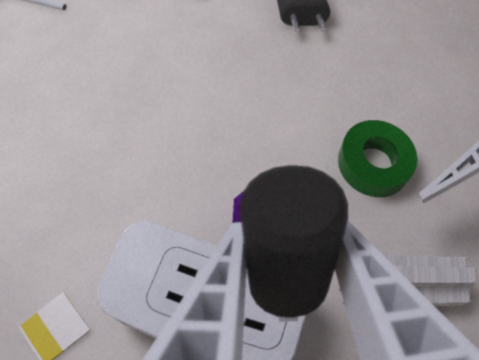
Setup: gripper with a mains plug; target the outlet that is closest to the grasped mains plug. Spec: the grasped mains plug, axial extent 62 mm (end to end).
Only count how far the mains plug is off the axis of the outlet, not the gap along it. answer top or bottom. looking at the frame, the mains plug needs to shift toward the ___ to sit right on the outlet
top

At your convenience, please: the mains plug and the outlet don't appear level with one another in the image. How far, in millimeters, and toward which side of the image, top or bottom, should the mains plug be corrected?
Toward the top, 2 mm

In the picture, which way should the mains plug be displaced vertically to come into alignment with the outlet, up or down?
Up

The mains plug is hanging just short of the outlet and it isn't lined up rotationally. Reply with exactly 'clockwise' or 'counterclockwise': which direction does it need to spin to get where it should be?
clockwise

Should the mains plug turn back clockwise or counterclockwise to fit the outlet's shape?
clockwise

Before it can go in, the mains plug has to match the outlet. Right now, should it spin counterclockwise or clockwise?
clockwise

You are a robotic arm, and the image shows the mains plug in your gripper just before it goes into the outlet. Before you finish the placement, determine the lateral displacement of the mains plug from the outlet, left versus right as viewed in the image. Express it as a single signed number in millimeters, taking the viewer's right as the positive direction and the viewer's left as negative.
+8 mm

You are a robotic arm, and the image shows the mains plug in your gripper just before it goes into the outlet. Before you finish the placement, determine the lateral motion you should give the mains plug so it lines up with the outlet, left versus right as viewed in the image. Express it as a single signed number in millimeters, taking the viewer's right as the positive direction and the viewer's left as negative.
-8 mm

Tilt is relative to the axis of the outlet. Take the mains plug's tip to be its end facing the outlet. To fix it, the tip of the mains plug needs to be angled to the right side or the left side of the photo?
It needs to be angled to the left side.

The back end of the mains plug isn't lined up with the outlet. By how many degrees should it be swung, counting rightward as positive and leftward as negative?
+4°

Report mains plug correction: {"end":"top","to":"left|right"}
{"end":"top","to":"right"}

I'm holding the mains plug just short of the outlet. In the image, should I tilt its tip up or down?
Up

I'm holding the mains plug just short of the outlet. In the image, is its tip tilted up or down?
Down

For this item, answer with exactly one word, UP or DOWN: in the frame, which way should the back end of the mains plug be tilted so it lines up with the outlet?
DOWN
